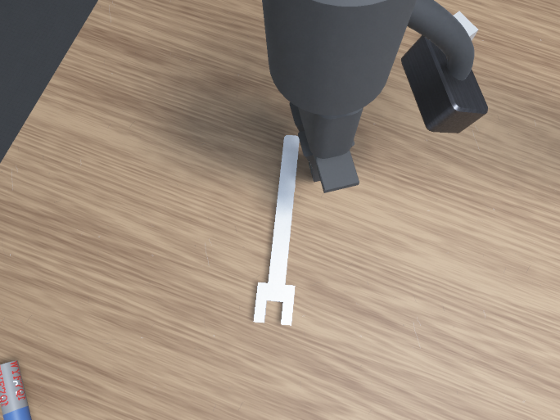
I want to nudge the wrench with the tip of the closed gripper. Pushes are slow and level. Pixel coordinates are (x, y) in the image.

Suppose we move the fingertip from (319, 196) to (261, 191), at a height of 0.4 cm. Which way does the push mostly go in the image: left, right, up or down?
left

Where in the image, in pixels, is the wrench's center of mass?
(282, 233)

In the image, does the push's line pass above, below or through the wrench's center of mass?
Above it

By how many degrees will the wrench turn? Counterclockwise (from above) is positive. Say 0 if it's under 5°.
22
